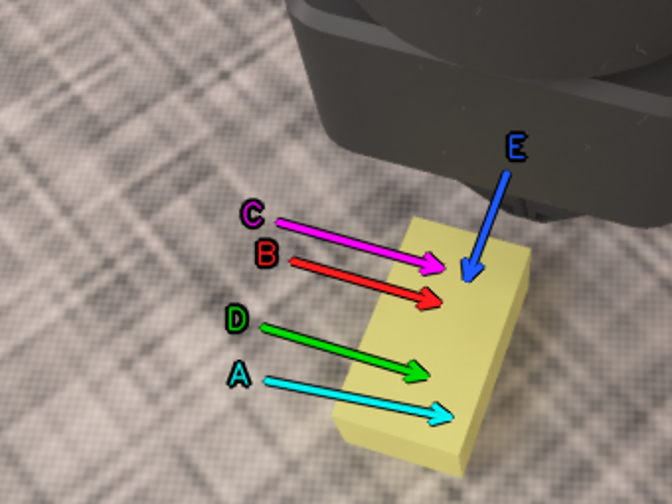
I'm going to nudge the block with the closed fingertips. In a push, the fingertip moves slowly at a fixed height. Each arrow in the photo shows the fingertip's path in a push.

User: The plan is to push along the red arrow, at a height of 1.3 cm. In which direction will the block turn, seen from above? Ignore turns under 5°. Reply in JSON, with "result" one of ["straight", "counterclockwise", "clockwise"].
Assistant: {"result": "clockwise"}
